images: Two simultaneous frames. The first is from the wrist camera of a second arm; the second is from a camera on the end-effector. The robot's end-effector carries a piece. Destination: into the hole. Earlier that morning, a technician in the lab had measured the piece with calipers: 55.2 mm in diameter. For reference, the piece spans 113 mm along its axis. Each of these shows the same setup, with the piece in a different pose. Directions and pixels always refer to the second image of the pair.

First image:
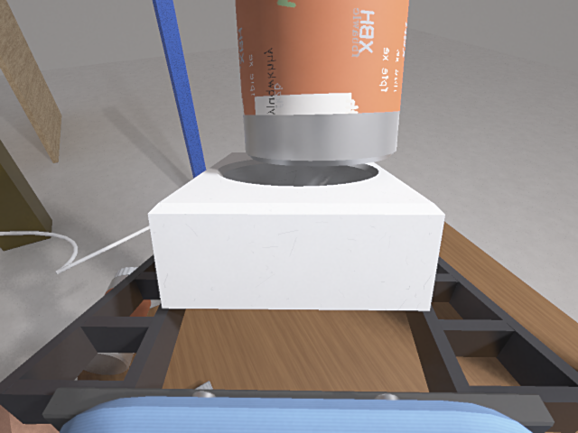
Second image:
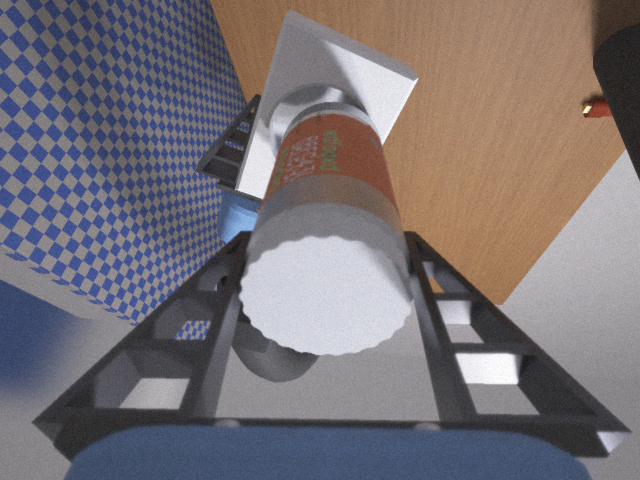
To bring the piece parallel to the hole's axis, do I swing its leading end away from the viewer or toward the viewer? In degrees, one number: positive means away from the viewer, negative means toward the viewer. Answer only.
0
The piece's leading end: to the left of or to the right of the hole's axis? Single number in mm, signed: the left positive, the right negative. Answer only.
-7.3
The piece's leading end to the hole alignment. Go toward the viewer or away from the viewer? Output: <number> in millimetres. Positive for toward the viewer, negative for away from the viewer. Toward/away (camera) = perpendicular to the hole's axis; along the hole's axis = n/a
4.0
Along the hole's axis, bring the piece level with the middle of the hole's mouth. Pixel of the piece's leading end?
[331, 147]

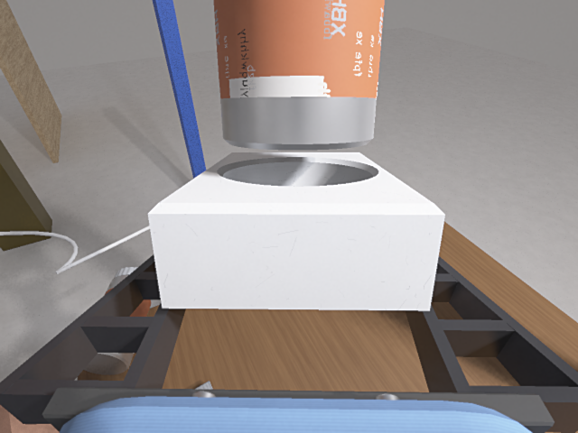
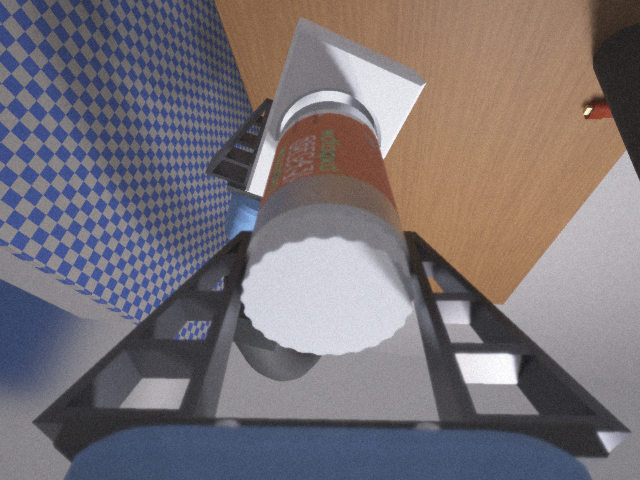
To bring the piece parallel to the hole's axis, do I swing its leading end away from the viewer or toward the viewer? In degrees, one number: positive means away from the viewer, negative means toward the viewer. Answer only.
0
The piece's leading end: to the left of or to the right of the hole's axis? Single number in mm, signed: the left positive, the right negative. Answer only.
0.0
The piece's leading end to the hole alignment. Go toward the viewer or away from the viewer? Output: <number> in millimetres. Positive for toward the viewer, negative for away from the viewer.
0.0
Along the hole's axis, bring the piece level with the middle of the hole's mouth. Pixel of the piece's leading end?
[328, 143]

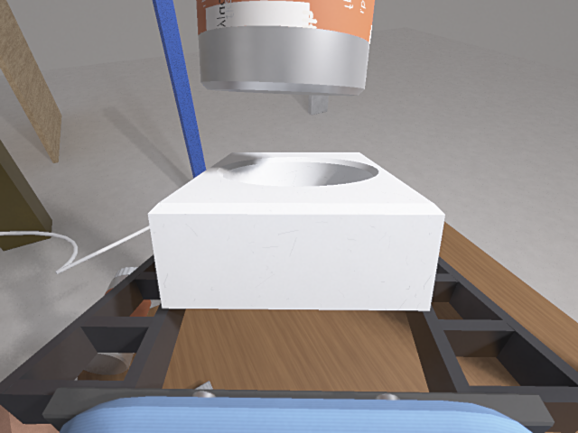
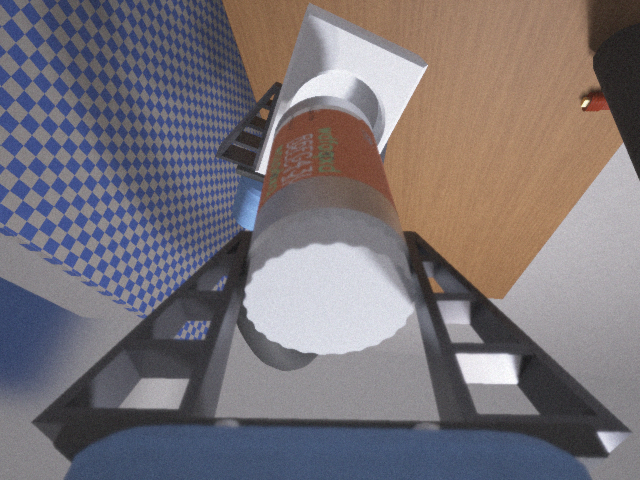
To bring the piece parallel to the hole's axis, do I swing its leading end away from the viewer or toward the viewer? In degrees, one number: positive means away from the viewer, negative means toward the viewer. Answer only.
2
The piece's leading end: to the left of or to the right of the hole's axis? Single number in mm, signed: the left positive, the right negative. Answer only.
6.5
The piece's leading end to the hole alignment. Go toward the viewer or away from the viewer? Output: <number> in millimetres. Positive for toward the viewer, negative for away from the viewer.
2.0
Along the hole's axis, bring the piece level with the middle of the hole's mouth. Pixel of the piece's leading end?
[324, 127]
